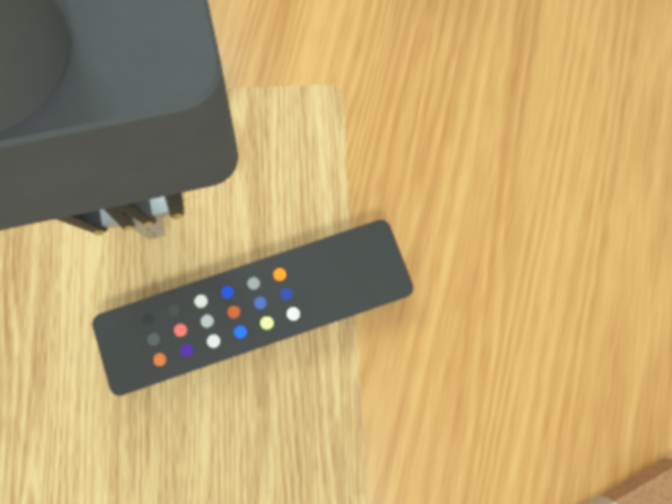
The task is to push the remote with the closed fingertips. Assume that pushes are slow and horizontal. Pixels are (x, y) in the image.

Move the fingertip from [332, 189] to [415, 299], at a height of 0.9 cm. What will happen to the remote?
It slides, and turns clockwise by about 25° (seen from above).
